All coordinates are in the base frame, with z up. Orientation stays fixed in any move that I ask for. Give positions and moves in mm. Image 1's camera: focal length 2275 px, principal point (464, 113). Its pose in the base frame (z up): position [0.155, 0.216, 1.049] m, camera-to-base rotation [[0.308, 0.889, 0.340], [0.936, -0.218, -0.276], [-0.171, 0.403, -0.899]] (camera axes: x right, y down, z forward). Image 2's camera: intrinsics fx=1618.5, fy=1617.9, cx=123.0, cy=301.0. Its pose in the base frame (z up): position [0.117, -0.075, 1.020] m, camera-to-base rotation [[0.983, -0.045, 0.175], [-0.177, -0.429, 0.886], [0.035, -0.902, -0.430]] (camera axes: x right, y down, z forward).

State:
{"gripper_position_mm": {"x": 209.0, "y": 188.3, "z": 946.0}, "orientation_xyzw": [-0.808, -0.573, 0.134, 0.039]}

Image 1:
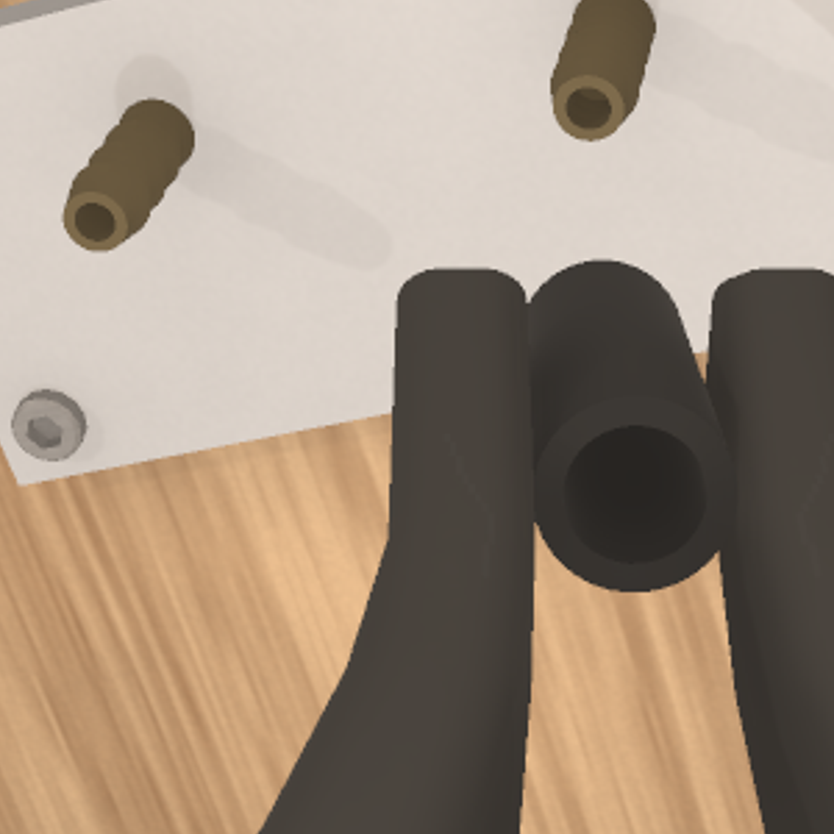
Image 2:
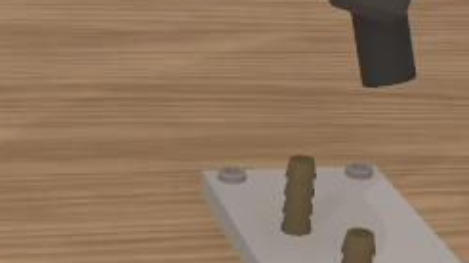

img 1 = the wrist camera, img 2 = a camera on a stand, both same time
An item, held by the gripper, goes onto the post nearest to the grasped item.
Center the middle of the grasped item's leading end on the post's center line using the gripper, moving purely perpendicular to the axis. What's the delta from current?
{"x": -3.5, "y": -3.2, "z": 0.0}

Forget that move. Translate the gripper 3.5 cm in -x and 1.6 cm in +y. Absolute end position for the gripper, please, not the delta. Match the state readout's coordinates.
{"x": 174.0, "y": 204.3, "z": 946.0}
